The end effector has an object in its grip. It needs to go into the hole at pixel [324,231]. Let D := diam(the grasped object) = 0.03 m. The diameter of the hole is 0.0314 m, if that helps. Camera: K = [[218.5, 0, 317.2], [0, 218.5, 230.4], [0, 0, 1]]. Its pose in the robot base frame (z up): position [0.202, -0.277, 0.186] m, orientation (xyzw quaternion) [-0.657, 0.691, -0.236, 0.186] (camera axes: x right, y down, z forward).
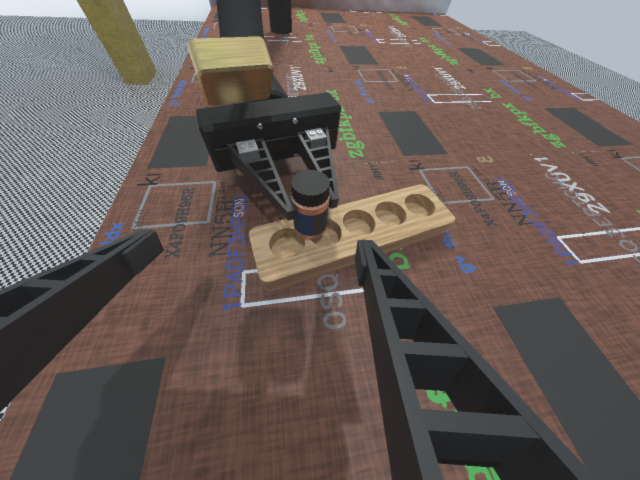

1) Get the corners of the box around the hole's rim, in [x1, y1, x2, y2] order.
[307, 218, 341, 246]

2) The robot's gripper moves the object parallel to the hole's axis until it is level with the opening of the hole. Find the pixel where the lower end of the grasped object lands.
[310, 227]

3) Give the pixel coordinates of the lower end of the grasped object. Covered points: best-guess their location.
[310, 226]

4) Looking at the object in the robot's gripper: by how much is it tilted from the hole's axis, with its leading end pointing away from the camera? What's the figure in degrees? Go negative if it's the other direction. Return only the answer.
-2

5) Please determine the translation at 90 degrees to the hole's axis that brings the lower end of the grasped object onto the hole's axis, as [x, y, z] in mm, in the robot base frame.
[-5.8, -13.1, 0.0]

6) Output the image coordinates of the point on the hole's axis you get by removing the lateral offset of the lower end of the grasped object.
[324, 231]

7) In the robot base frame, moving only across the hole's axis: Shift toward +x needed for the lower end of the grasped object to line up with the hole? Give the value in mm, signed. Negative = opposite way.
-5.8

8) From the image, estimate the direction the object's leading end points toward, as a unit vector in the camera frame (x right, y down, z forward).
[-0.03, 0.60, 0.80]

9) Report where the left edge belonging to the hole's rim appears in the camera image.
[307, 230]

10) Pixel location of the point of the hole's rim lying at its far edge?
[325, 218]

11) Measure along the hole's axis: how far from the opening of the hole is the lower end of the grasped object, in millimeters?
0.7 mm

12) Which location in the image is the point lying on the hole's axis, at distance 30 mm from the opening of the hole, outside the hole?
[327, 210]

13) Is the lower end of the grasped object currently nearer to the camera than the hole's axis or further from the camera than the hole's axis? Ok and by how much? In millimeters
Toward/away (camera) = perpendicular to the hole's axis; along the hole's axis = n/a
3.9 mm further

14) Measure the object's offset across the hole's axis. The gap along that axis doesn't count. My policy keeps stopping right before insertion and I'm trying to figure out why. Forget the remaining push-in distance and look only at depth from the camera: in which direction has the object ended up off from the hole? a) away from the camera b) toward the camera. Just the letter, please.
a

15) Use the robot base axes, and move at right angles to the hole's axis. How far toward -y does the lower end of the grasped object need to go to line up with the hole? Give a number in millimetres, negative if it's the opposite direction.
13.1

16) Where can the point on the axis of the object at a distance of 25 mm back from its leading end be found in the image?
[310, 208]
